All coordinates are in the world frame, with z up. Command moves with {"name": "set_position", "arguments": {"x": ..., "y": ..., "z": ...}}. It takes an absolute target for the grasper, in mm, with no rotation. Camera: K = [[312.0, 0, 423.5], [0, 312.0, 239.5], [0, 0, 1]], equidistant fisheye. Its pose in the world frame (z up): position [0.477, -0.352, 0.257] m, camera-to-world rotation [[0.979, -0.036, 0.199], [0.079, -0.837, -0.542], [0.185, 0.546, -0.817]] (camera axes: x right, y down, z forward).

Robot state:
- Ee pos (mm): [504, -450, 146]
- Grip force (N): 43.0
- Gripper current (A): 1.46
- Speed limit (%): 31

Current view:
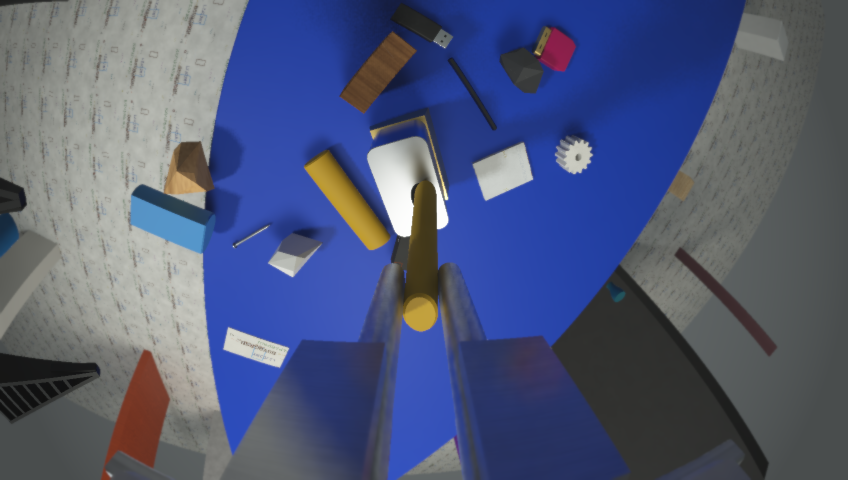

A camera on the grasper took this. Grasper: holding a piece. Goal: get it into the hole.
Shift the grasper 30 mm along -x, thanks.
{"name": "set_position", "arguments": {"x": 474, "y": -450, "z": 146}}
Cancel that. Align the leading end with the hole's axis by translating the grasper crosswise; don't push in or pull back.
{"name": "set_position", "arguments": {"x": 502, "y": -454, "z": 145}}
